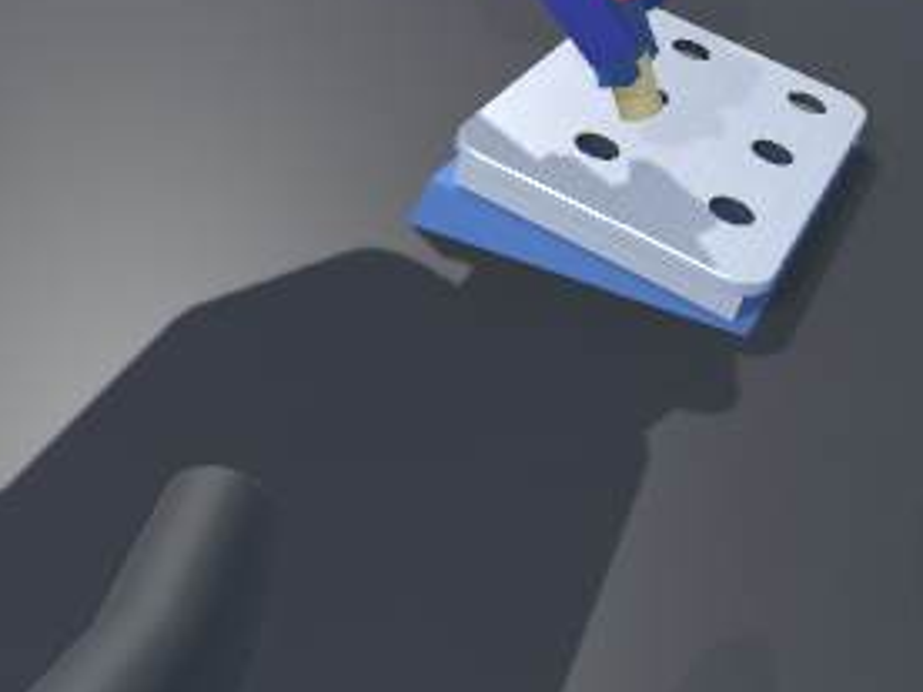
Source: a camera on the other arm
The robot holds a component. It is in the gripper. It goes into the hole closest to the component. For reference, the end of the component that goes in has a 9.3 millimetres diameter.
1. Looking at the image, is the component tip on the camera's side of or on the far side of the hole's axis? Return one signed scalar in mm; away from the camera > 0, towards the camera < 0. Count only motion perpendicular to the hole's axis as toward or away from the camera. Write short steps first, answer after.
Leading end at (641, 111), hole at (597, 146)
Gap along the axis ≈ 8.9 mm
Pushed straight in, it lands at (628, 146)
Its miss has a component of 9.7 px away from the camera
Scale that way ≈ 2.35 px/mm
Offset = 9.7 / 2.35 = 4.1 mm
Final answer: 4.1
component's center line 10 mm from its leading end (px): (629, 68)
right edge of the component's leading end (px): (662, 108)
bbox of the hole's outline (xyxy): [575, 133, 619, 159]
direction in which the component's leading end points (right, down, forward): [0.27, 0.87, 0.42]
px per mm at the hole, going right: 4.8
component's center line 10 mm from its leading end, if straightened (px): (656, 70)
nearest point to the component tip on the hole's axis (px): (609, 110)
